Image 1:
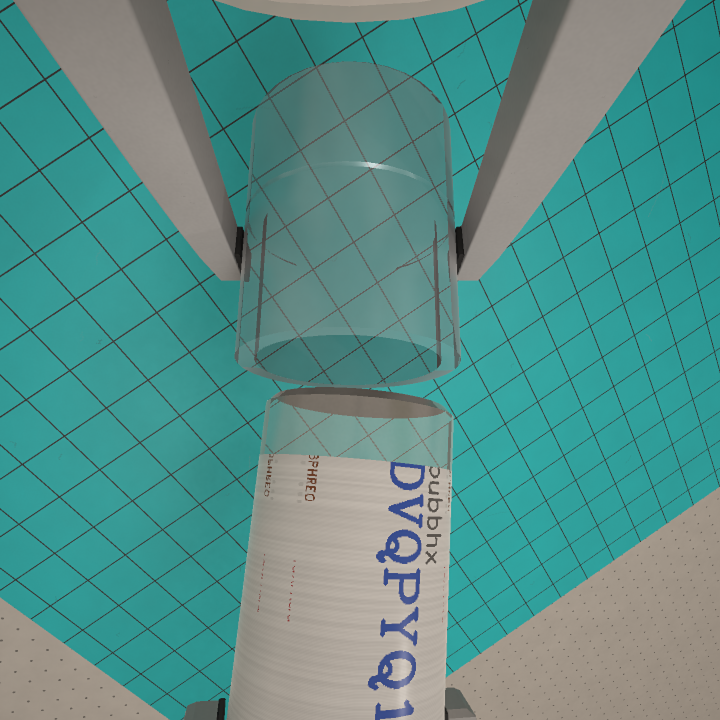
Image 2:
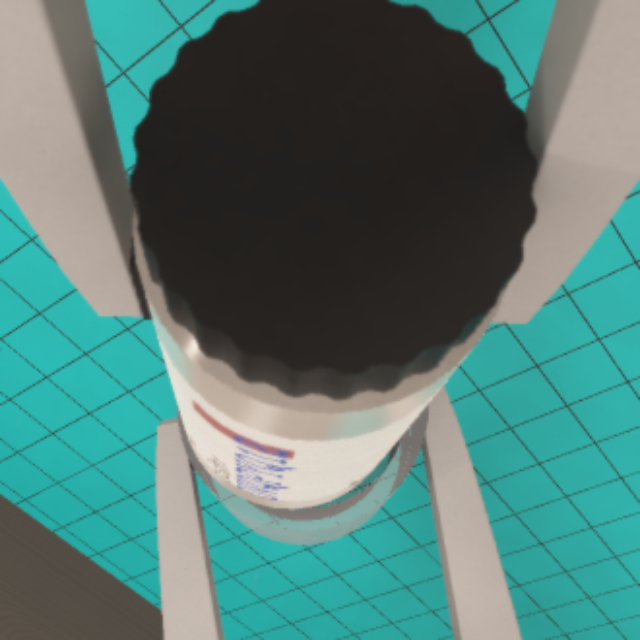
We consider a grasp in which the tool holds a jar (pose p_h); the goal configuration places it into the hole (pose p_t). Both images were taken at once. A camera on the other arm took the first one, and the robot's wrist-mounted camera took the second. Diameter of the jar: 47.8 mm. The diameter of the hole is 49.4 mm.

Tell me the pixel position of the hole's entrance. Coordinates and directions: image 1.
(347, 364)
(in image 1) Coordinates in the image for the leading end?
(359, 405)
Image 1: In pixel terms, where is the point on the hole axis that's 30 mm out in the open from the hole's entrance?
(345, 479)
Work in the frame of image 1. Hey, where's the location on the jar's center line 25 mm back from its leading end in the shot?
(352, 505)
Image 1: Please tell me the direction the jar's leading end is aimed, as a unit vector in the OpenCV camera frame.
[0.08, -0.97, 0.24]
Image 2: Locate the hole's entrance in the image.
(302, 404)
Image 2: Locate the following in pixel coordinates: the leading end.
(289, 404)
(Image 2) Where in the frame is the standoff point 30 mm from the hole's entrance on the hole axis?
(302, 376)
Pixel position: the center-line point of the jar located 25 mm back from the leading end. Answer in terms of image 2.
(294, 375)
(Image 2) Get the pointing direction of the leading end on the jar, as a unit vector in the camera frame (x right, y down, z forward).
[-0.05, 0.14, 0.99]
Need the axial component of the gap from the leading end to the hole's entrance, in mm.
11
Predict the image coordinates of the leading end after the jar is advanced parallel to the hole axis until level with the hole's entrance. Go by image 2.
(289, 413)
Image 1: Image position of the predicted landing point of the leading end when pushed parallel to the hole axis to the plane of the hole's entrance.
(360, 362)
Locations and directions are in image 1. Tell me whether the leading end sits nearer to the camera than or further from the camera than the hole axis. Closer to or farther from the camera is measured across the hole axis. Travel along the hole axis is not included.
nearer
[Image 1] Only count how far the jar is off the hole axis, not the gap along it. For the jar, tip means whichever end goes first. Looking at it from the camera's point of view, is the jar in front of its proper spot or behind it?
front
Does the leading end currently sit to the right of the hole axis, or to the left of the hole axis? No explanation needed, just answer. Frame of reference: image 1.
right
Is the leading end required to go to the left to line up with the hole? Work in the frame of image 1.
yes
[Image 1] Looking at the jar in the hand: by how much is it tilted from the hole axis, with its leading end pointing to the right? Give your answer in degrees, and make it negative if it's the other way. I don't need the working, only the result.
4
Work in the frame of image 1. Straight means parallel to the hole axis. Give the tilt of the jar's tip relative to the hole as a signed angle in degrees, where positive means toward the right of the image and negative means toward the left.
+4°
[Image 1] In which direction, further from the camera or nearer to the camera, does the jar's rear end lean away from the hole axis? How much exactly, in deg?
1 degree further
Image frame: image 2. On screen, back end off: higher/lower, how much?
Higher, 2°
